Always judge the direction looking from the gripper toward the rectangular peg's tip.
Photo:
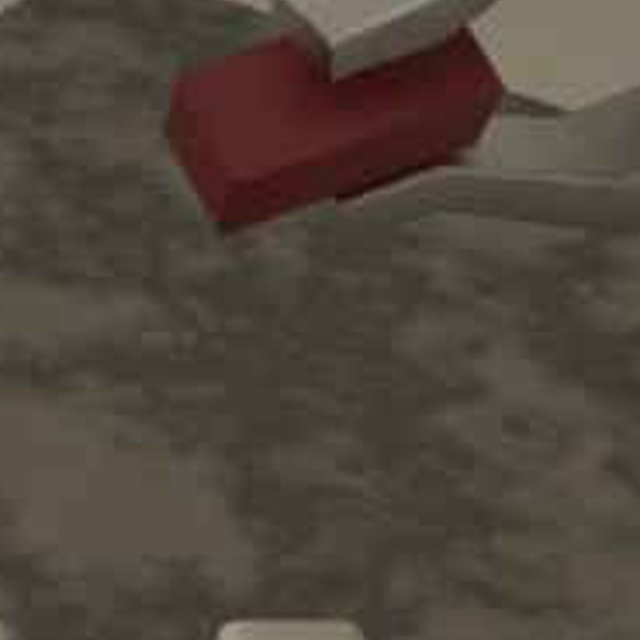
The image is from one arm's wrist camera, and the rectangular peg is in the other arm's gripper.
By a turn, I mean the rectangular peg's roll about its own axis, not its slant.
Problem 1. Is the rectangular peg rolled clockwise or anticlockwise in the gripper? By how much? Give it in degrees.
anticlockwise, 27 deg
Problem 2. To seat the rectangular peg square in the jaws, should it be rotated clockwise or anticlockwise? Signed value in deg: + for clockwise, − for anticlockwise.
27
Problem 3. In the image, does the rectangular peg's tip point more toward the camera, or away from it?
toward
